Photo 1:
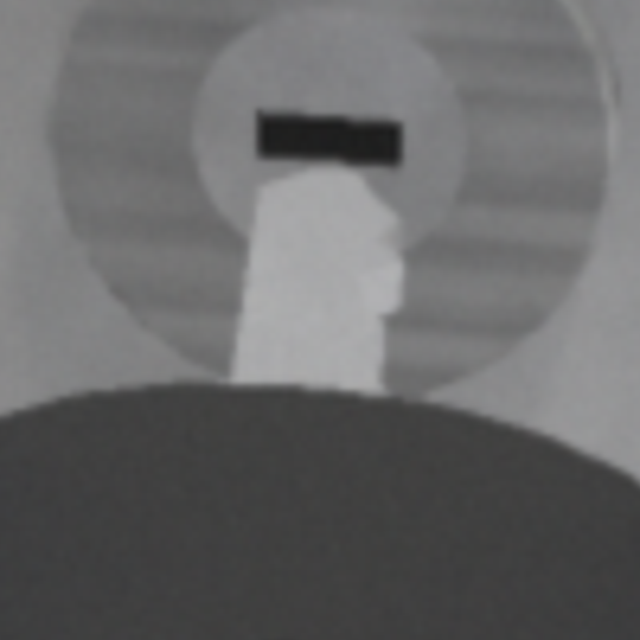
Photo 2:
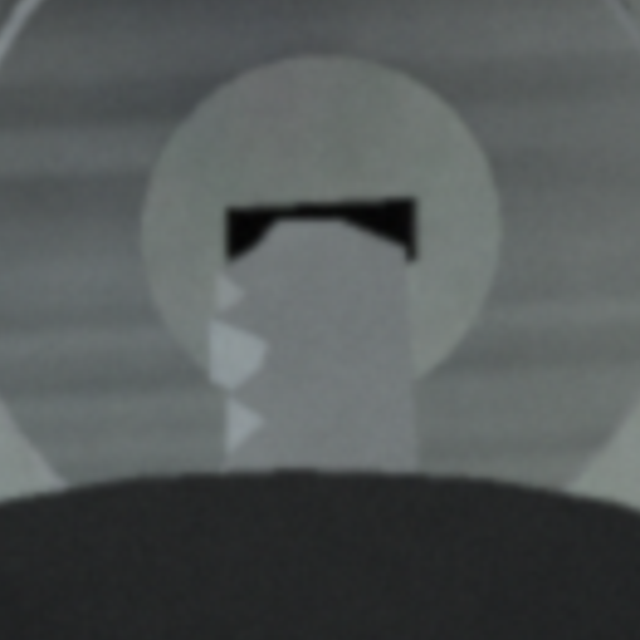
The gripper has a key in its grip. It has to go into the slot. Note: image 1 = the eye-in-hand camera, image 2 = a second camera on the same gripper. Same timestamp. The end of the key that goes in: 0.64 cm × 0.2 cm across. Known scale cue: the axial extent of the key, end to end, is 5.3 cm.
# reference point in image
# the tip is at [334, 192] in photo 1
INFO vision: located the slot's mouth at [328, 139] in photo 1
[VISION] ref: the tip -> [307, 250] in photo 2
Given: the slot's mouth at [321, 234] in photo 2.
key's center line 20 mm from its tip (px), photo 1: [318, 373]
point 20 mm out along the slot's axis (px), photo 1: [274, 324]
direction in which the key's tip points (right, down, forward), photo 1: [0.07, -0.16, 0.98]
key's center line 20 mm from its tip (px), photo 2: [307, 459]
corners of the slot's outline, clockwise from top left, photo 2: [223, 206], [416, 195], [418, 261], [226, 272]
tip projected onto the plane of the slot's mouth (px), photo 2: [298, 216]
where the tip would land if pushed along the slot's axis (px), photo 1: [345, 154]

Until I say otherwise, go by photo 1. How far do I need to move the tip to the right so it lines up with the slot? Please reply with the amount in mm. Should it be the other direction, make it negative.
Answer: -0.9

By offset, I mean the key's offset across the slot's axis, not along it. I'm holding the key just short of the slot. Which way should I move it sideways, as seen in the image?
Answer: Left.

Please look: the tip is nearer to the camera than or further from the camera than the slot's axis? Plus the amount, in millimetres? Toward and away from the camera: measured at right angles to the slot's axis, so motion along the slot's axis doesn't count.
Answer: 0.5 mm further

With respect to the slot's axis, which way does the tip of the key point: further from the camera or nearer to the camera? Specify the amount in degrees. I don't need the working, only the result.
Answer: 3 degrees further

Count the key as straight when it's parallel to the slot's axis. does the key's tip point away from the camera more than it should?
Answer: yes

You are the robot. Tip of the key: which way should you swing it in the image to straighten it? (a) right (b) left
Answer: a

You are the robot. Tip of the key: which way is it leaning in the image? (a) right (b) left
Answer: b

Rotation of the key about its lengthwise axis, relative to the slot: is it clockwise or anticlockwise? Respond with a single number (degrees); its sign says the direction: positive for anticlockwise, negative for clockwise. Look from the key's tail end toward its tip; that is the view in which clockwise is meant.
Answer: -2

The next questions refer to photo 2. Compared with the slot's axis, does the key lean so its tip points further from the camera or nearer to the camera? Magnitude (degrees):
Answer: 1 degree nearer
